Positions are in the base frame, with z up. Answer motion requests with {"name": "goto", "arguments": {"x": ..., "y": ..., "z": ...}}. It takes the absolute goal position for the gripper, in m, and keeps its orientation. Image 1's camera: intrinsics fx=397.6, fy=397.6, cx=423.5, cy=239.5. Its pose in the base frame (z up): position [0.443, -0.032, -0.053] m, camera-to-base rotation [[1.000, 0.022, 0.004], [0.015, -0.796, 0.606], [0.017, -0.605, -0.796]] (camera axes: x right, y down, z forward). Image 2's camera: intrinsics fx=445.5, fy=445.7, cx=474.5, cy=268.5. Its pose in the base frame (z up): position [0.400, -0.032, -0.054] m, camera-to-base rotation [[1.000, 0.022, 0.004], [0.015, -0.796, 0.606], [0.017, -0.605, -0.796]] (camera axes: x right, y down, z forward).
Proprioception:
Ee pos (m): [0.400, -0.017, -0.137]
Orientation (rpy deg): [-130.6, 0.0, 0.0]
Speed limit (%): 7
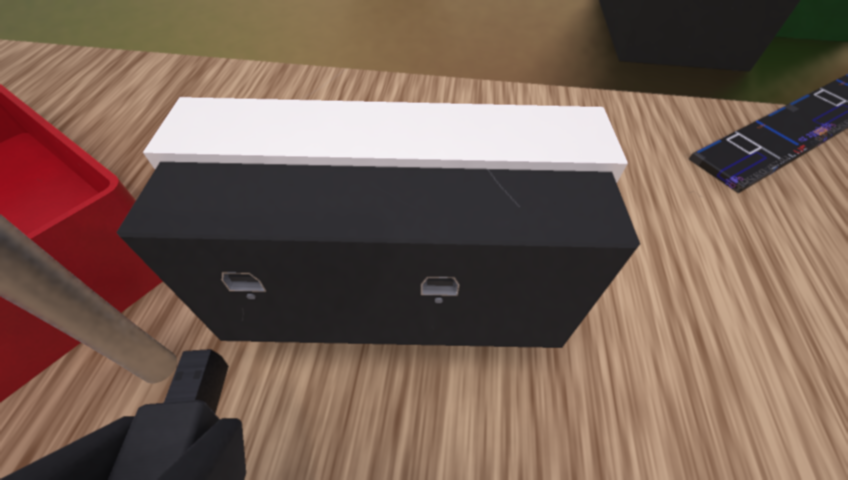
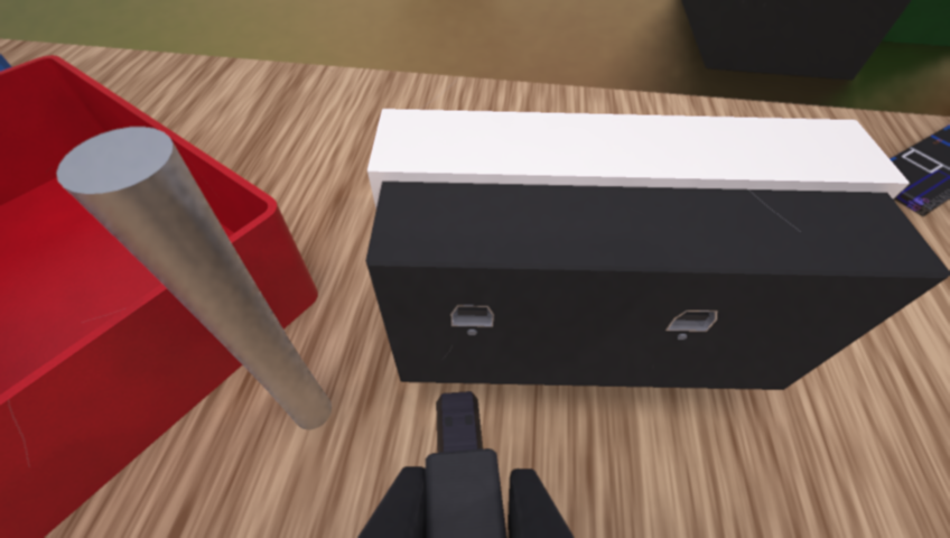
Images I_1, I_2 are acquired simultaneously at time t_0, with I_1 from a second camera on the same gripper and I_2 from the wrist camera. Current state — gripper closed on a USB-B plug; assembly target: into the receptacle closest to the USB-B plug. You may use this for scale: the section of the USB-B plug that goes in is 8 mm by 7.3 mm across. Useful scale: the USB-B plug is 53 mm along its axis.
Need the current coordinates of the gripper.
[0.400, -0.017, -0.137]
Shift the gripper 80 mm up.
{"name": "goto", "arguments": {"x": 0.400, "y": -0.017, "z": -0.057}}
